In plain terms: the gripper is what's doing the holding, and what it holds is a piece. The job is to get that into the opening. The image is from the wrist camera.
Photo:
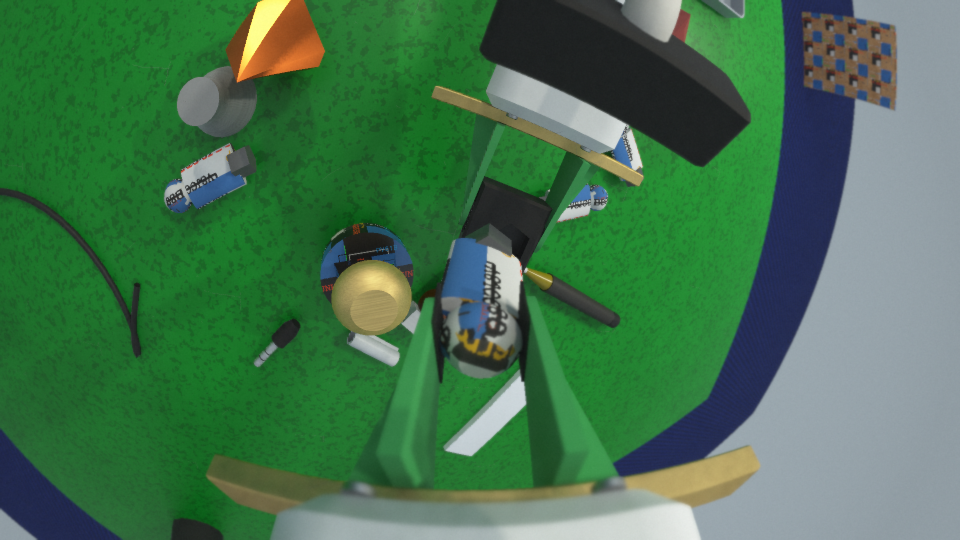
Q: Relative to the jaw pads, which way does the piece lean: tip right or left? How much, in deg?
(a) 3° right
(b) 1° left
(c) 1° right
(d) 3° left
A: a
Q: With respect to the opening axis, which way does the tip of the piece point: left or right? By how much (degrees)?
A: Right, 5°
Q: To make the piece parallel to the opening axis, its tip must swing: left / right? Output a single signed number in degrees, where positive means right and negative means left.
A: -5
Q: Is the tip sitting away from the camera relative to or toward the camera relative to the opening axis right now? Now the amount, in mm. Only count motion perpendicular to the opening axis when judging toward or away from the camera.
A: Toward, 10.8 mm
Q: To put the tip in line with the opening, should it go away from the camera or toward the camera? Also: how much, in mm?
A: Away, 10.8 mm
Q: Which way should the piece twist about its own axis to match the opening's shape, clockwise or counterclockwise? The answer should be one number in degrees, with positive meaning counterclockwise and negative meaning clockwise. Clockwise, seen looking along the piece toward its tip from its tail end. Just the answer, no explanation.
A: 0
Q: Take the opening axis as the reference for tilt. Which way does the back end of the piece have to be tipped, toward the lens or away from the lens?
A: Toward the lens
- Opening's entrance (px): (509, 243)
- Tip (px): (487, 244)
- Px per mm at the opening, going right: 2.1
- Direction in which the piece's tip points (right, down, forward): [0.05, -0.51, 0.86]
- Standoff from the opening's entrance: 28.3 mm
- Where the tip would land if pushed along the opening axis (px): (486, 225)
